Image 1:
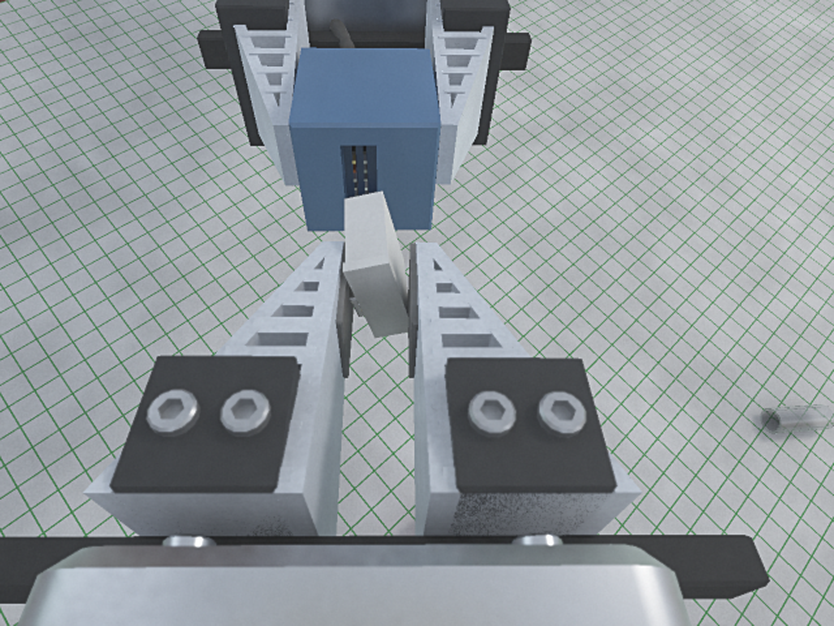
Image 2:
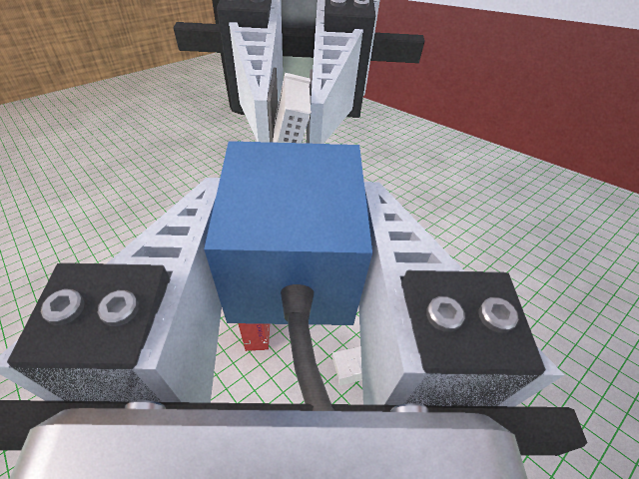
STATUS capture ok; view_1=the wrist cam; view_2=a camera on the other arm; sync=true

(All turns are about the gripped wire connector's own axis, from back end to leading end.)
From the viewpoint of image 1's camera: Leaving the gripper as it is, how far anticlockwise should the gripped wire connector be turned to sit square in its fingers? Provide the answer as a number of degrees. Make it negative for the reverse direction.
-13

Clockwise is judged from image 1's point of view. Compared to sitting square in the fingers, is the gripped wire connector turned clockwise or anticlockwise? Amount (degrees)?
13 degrees anticlockwise
